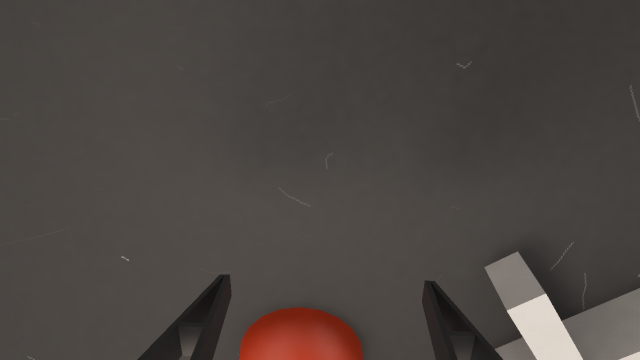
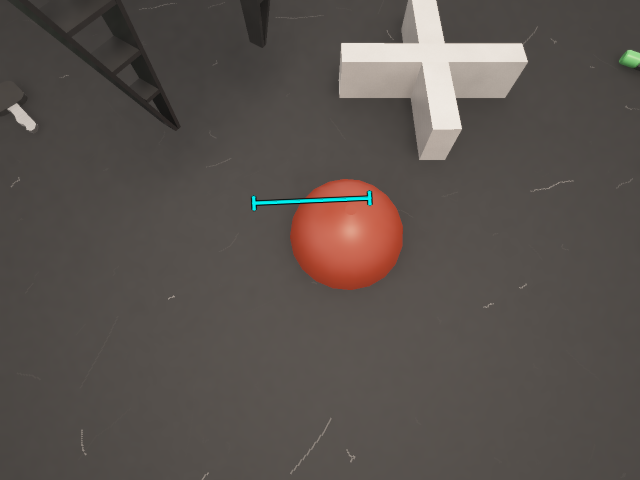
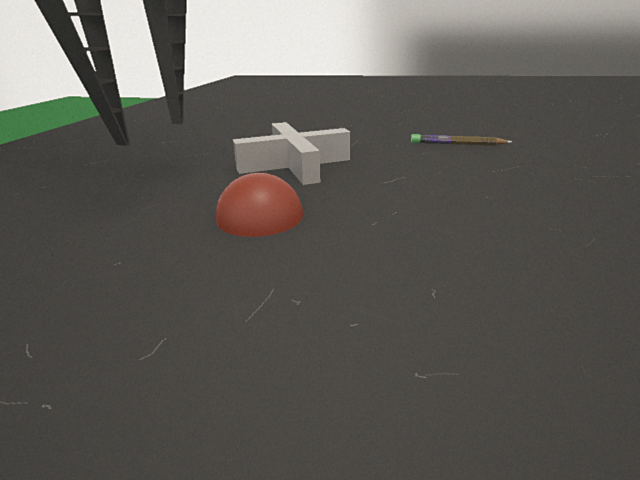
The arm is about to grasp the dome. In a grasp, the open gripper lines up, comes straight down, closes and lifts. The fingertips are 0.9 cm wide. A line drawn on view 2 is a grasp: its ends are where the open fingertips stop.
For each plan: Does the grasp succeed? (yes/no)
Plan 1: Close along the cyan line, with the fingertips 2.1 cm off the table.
no
